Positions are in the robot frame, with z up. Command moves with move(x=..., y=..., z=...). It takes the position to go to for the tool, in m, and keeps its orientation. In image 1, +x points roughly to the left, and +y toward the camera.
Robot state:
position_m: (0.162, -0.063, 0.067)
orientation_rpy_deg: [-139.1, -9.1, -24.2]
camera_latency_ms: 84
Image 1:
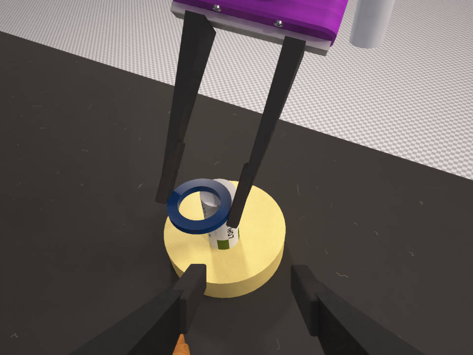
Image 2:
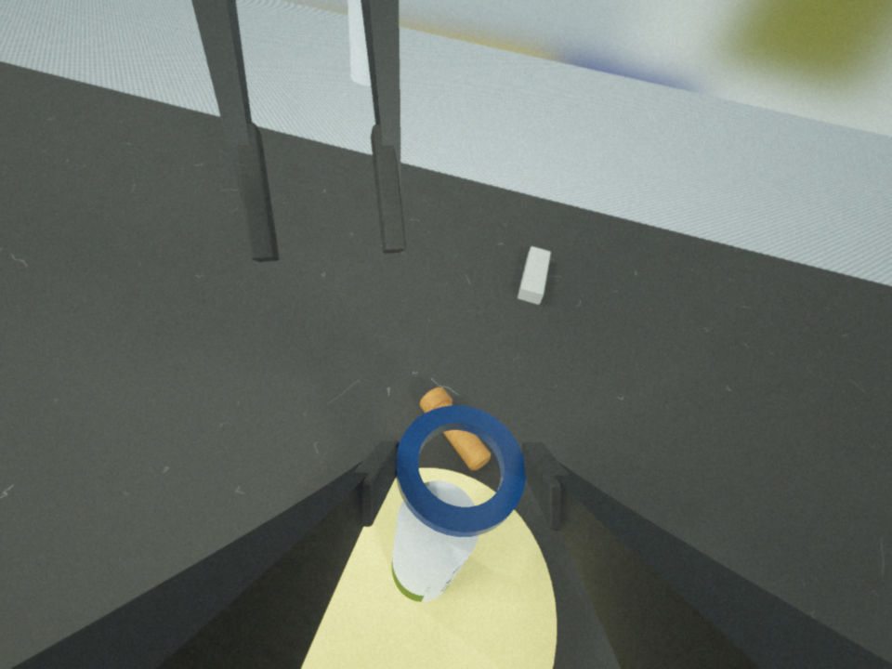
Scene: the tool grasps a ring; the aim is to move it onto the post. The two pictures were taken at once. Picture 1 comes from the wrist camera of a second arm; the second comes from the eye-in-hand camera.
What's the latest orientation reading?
[-139.1, -9.1, -24.2]

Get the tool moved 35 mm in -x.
move(x=0.127, y=-0.063, z=0.067)

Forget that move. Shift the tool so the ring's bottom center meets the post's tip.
move(x=0.150, y=-0.075, z=0.066)
